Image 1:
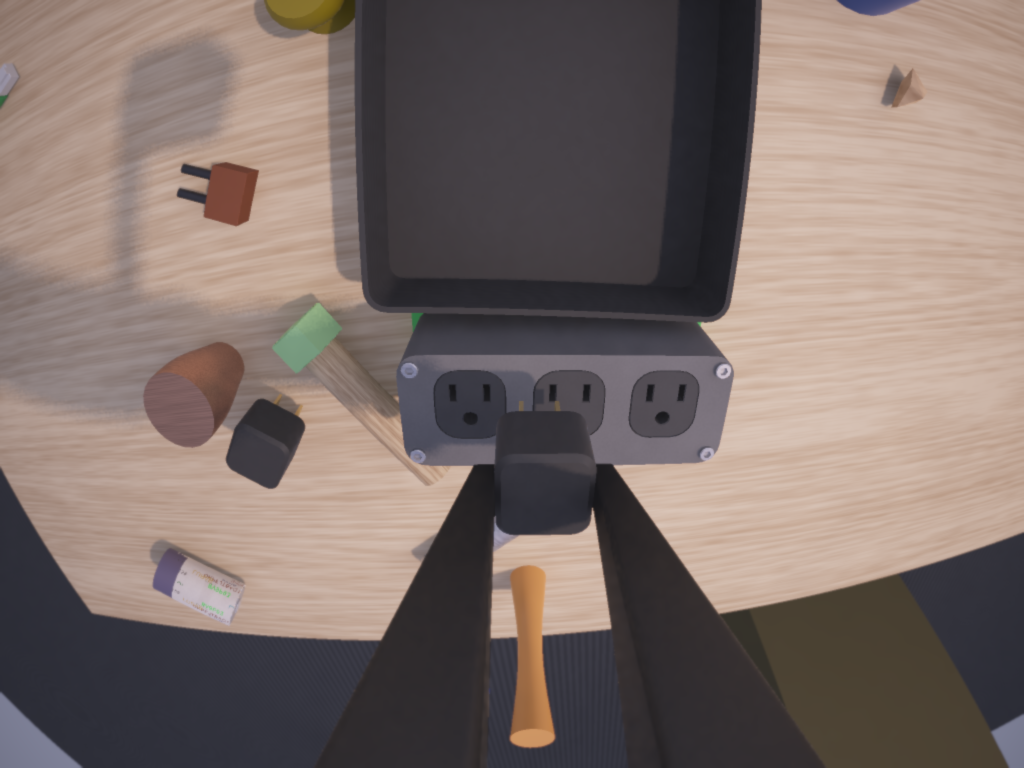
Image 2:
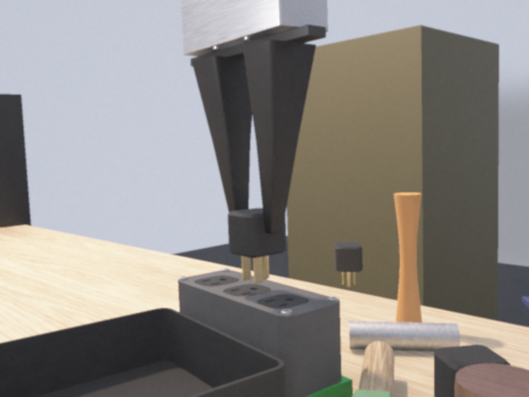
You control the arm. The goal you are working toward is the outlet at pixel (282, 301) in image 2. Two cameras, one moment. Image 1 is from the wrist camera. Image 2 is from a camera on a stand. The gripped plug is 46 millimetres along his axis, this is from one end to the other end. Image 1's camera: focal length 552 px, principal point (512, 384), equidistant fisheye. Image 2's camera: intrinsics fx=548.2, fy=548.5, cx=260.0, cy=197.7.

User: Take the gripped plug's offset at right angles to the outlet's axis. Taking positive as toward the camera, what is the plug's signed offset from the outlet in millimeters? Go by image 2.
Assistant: -20.7 mm

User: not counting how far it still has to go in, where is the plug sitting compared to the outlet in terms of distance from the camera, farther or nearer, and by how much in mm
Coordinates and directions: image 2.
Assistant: farther, 20.7 mm

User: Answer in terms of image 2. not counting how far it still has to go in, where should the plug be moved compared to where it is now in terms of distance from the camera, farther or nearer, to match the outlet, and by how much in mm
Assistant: nearer, 20.7 mm

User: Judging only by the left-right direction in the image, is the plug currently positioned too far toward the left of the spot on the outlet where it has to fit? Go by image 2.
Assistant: Yes

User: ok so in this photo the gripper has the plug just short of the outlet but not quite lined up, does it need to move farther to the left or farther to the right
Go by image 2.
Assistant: farther to the right
